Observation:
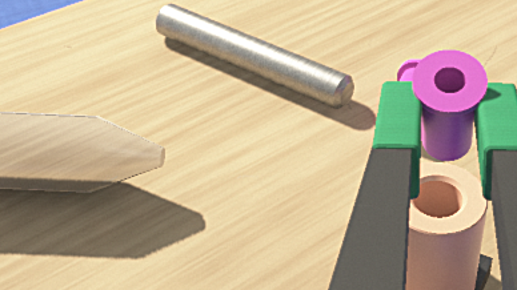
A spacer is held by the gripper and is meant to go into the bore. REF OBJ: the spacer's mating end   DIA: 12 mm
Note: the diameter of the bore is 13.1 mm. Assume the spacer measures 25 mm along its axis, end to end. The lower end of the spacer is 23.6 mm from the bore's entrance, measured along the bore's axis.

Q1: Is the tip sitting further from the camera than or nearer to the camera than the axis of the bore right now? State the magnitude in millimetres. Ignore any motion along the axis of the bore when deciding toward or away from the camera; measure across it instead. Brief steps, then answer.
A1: Tip at (447, 138), bore at (438, 195)
Gap along the axis ≈ 23.6 mm
Pushed straight in, it lands at (439, 208)
Its miss has a component of 12.4 px nearer to the camera
Scale that way ≈ 2.88 px/mm
Offset = 12.4 / 2.88 = 4.3 mm
So: 4.3 mm nearer
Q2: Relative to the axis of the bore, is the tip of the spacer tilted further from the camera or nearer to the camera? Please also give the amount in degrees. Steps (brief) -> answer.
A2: Tip at (447, 138)
20 mm back along its center line: (449, 92)
If it were straight, that would be at (454, 72)
The difference has a component of 17.4 px nearer to the camera
At about 2.78 px/mm, that's 17.4 / 2.78 = 6.3 mm
Its rear end leans asin(6.3 / 20) = 18° that way, so its tip points further from the camera
So: 18° further
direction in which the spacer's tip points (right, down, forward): [0.01, 0.62, 0.79]
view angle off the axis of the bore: 44°
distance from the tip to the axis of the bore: 4.4 mm
